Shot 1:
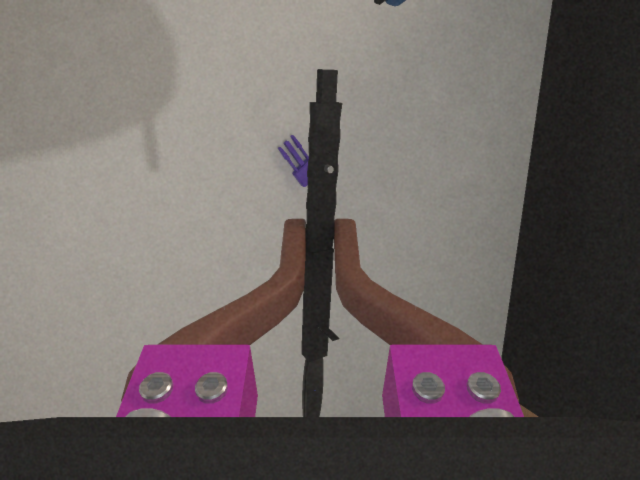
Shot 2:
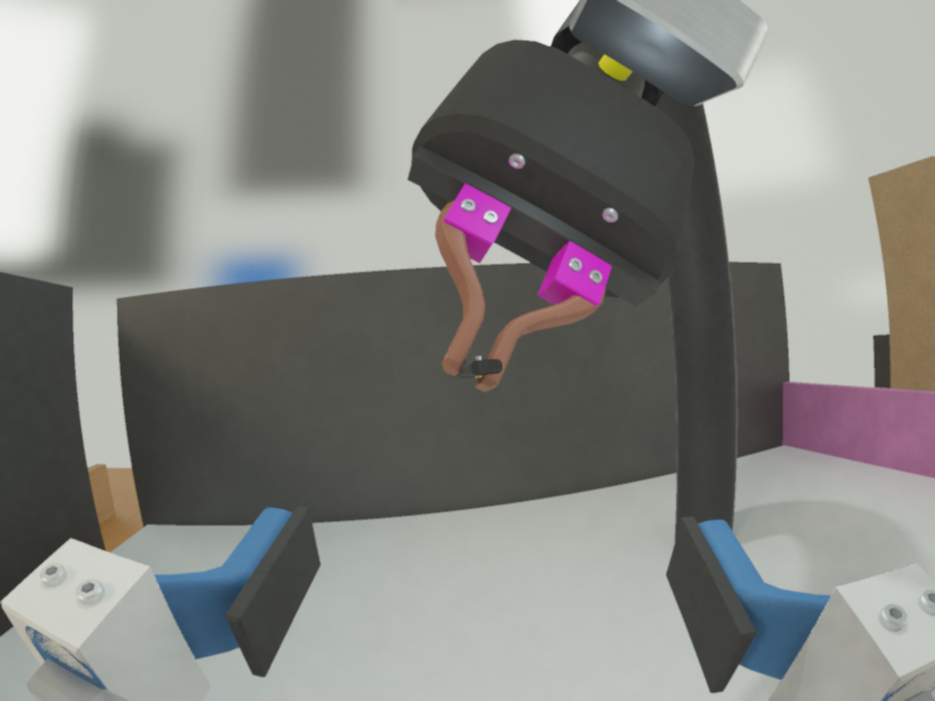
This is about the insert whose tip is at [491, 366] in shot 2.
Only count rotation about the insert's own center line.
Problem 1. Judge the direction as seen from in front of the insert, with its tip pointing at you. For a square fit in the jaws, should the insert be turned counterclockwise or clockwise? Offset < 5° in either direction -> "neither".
clockwise
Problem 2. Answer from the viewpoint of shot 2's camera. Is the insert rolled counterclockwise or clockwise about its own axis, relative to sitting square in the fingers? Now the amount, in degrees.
counterclockwise, 31.6°
